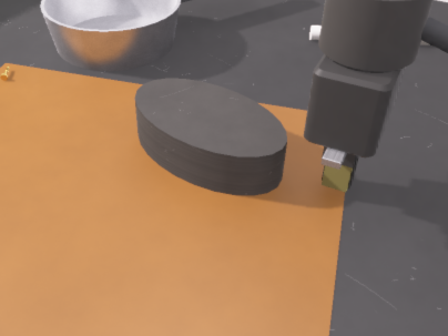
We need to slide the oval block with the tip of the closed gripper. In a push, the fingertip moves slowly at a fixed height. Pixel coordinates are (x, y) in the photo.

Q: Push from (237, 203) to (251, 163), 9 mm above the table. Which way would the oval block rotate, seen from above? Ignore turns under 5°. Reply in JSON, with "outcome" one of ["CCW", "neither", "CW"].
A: {"outcome": "CCW"}
